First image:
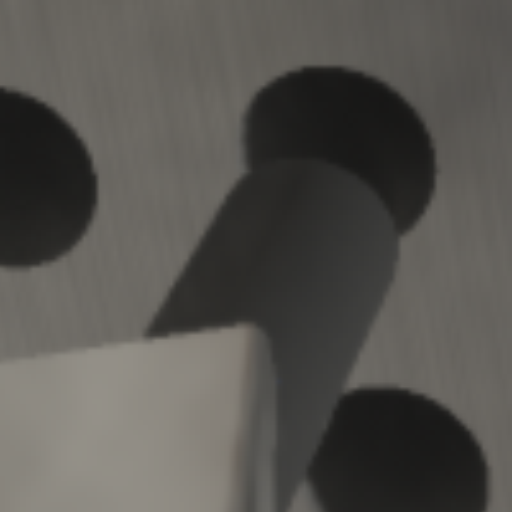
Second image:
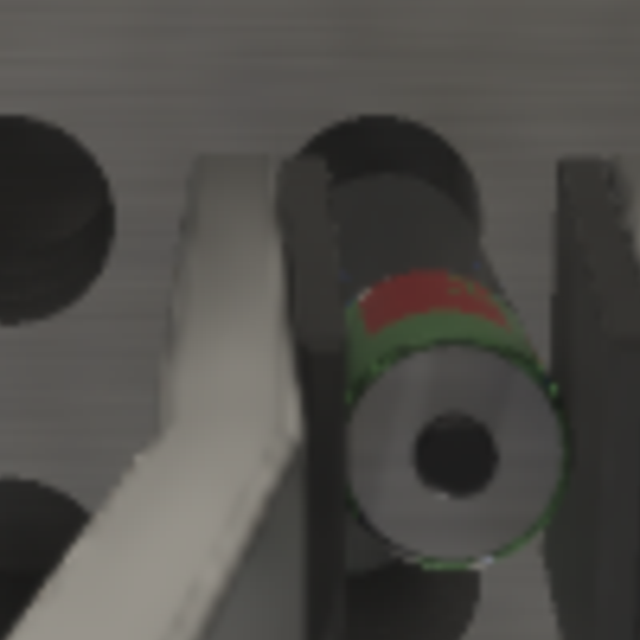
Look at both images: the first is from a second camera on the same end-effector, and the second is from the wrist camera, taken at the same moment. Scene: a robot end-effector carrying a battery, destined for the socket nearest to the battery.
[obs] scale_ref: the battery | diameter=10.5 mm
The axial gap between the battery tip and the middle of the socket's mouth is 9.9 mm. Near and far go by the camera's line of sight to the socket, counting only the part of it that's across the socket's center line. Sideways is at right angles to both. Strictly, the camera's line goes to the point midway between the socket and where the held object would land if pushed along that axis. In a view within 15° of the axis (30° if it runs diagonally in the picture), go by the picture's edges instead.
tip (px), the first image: (309, 239)
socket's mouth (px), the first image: (335, 160)
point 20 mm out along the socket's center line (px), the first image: (248, 322)
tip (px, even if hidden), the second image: (385, 266)
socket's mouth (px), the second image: (376, 220)
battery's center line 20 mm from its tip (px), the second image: (412, 340)
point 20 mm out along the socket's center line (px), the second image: (401, 286)
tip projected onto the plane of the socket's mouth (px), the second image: (373, 234)
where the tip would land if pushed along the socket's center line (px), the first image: (349, 162)
